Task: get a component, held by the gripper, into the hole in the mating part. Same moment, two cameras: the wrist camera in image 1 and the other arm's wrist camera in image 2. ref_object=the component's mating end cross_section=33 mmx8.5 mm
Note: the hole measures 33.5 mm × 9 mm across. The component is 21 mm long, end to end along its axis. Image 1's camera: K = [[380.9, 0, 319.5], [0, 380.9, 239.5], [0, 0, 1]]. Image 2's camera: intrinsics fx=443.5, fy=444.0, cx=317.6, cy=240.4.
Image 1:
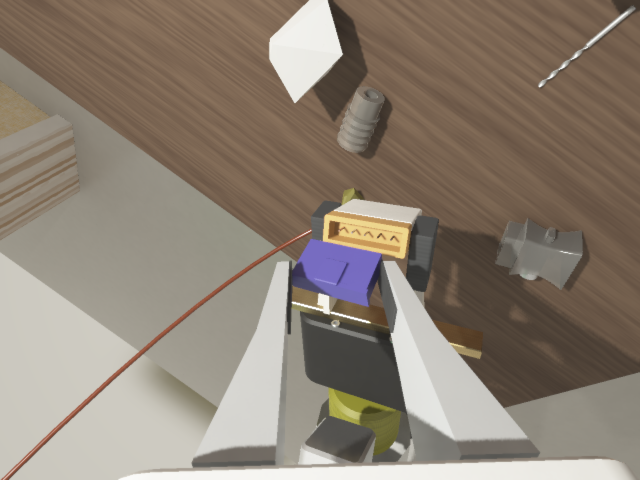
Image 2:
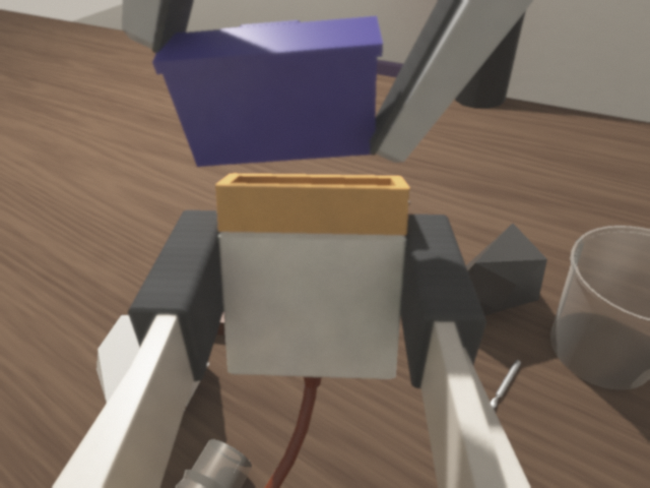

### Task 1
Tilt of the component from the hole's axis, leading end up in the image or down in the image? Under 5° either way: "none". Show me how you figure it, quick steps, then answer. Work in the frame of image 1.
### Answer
Leading end at [346, 251]
20 mm back along its center line: [328, 287]
If it were straight, that would be at [330, 266]
The difference has a component of 24.4 px down in the image
At about 2.32 px/mm, that's 24.4 / 2.32 = 10.5 mm
Its back end leans asin(10.5 / 20) = 32° that way, so its leading end points up in the image
=> up
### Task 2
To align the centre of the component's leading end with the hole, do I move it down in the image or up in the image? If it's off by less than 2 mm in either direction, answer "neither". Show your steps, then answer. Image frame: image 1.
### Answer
Leading end at [346, 251], hole at [363, 236]
Gap along the axis ≈ 7.5 mm
Pushed straight in, it lands at [351, 246]
Its miss has a component of 12.2 px down in the image
Scale that way ≈ 2.12 px/mm
Offset = 12.2 / 2.12 = 5.8 mm
=> up
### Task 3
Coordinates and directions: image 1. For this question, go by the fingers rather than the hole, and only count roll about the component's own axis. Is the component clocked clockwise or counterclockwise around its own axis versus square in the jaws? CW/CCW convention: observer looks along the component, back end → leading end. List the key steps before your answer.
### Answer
Across its leading end, its midline runs from [313, 244] to [382, 259]
Square in the fingers, that would run from [312, 239] to [382, 265]
So it's rolled about 14° counterclockwise
=> counterclockwise
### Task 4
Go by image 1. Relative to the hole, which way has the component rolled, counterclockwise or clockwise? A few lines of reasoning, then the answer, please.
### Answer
Across its leading end, its midline runs from [313, 244] to [382, 259]
Matched to the hole, that would run from [312, 243] to [382, 260]
So it's rolled about 2° counterclockwise
=> counterclockwise
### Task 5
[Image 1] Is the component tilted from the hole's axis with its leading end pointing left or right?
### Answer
right
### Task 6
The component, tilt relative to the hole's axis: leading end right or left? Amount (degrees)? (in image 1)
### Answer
right, 6°
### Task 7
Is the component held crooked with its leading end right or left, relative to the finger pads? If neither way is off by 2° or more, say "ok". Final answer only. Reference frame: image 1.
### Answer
right
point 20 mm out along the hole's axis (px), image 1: [350, 248]
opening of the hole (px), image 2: [313, 180]
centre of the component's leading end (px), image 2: [285, 147]
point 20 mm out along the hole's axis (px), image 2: [313, 78]
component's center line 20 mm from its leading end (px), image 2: [268, 45]
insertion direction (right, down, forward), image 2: [-0.01, 0.95, 0.32]
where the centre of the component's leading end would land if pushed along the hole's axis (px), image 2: [286, 186]
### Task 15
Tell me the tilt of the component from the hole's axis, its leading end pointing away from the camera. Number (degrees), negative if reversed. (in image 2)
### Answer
32
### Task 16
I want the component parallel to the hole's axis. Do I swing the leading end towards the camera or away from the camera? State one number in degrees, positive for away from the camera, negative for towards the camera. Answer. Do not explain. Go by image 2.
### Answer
-32
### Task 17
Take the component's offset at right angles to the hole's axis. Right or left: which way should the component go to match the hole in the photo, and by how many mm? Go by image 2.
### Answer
Right, 5.5 mm
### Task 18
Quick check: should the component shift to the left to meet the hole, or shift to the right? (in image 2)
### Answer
It should shift to the right.
